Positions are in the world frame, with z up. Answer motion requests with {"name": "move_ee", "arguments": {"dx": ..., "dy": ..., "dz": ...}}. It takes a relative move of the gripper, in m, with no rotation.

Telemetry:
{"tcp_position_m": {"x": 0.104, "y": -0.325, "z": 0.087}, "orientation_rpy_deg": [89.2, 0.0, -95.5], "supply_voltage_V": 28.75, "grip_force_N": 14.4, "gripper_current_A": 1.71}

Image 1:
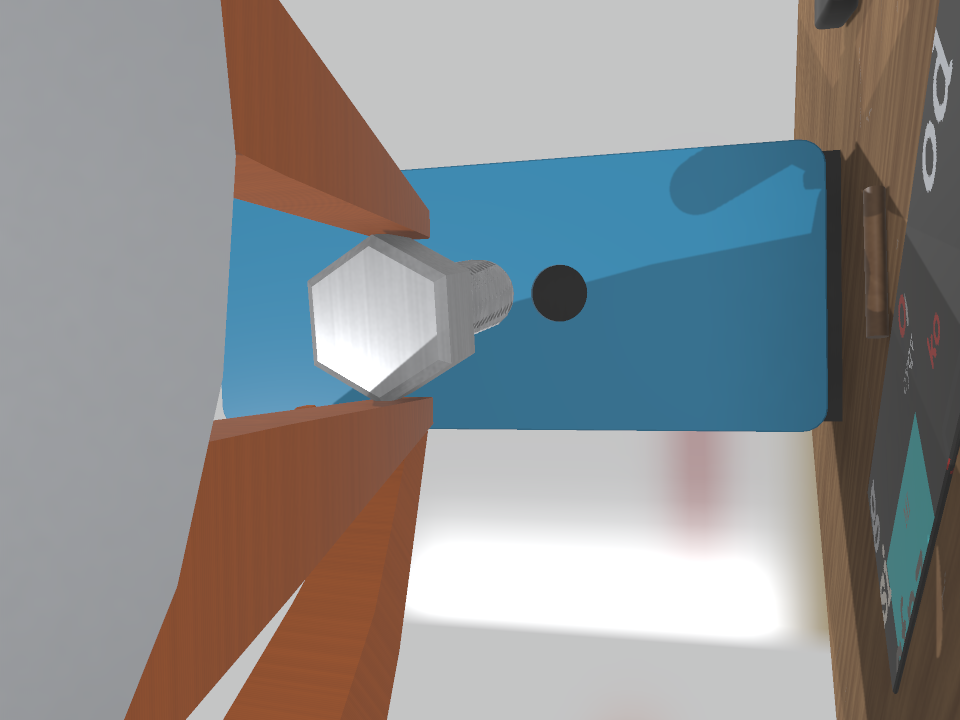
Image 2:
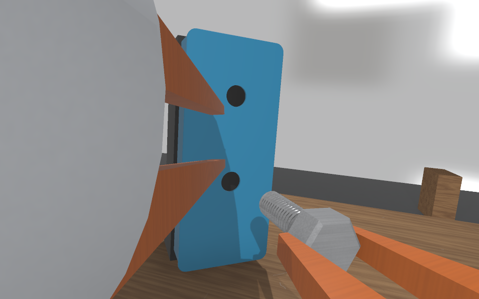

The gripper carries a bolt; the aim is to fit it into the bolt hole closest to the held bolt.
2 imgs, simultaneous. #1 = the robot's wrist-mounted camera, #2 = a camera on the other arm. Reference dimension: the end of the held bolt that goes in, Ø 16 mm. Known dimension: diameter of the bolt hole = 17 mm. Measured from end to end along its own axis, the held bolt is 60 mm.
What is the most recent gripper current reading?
1.71 A
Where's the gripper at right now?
{"x": 0.104, "y": -0.325, "z": 0.087}
